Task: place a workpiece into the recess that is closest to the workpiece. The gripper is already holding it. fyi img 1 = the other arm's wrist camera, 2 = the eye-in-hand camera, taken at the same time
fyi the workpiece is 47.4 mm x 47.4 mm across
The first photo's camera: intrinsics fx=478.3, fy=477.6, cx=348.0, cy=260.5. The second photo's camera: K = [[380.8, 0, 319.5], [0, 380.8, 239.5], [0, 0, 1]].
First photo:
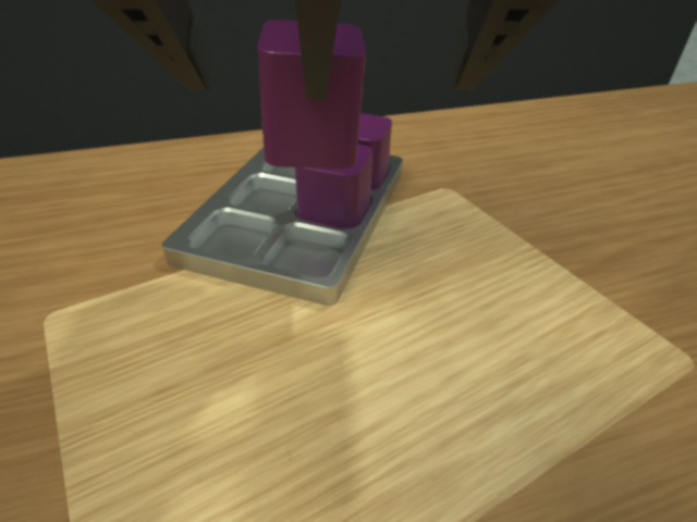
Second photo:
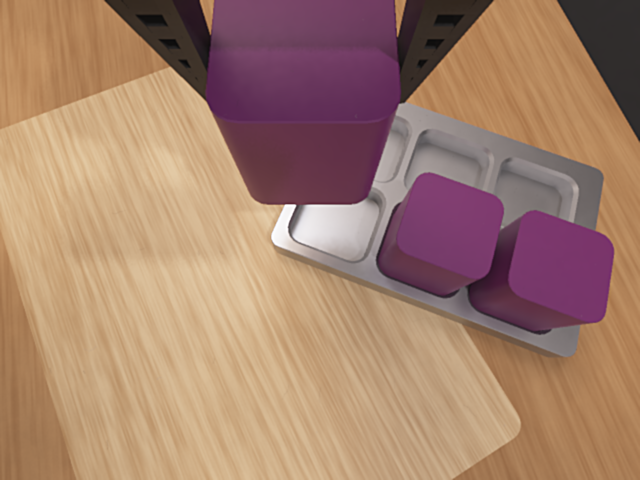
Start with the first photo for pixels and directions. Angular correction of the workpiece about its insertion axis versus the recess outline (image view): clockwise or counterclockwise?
clockwise
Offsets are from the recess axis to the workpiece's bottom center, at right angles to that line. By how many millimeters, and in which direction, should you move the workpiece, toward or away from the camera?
18.8 mm away from the camera
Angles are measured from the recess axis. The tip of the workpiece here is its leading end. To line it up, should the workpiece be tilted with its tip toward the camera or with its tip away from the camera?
Tilt it 3° with its tip toward the camera.
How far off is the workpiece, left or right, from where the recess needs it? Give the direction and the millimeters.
5.3 mm right
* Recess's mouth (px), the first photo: (306, 248)
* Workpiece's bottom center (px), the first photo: (311, 145)
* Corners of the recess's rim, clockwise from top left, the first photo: (288, 222), (351, 235), (327, 278), (258, 261)
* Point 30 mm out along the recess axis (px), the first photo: (304, 211)
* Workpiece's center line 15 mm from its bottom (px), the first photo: (311, 119)
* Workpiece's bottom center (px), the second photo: (309, 148)
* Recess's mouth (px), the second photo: (337, 214)
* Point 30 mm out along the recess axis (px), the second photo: (342, 194)
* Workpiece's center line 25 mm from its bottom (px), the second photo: (307, 111)
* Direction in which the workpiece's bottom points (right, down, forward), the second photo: [0.00, 0.26, 0.96]
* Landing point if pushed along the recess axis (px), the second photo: (307, 223)
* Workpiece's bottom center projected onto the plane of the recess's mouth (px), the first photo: (315, 265)
